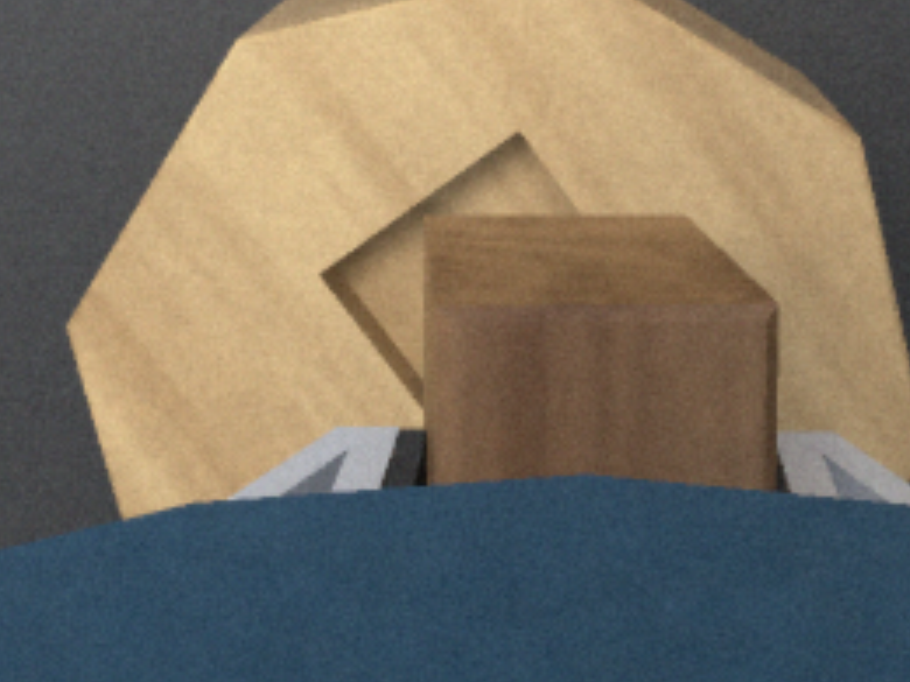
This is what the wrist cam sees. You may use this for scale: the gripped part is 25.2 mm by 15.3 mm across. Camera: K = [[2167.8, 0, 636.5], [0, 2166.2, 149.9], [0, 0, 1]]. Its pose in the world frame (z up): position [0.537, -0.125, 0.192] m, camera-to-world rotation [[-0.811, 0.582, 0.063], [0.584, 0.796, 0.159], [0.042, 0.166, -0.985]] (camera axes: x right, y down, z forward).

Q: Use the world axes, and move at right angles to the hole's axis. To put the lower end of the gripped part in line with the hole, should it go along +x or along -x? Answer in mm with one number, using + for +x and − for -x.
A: 1.1

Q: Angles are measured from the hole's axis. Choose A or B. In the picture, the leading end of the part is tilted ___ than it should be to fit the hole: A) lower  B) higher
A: A

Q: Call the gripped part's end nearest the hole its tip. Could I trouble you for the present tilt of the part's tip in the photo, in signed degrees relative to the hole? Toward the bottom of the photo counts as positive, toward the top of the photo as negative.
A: +4°

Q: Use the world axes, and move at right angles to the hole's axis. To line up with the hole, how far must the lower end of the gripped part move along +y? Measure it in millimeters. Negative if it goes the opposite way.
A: -0.2

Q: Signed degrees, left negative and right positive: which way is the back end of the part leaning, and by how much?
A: +4°

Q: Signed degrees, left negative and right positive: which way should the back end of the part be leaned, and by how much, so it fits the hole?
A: -4°

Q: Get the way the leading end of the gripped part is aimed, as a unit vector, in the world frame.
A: [0.10, 0.01, -1.00]

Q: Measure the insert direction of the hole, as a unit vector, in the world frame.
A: [0.00, 0.00, -1.00]

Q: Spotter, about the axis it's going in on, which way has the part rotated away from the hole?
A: Clockwise

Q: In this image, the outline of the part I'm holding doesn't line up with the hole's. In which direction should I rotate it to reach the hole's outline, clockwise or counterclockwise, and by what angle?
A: Counterclockwise, 37°.

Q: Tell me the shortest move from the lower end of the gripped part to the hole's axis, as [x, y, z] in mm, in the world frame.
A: [1.1, -0.2, 0.0]

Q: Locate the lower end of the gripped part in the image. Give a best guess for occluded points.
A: (552, 425)

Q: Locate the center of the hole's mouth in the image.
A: (536, 358)

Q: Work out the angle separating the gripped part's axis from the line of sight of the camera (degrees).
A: 14°

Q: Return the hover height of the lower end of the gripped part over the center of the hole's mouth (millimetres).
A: 16.8 mm

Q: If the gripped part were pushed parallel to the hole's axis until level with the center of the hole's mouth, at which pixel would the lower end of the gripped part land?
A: (551, 351)

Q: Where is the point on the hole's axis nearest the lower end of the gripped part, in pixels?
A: (535, 432)
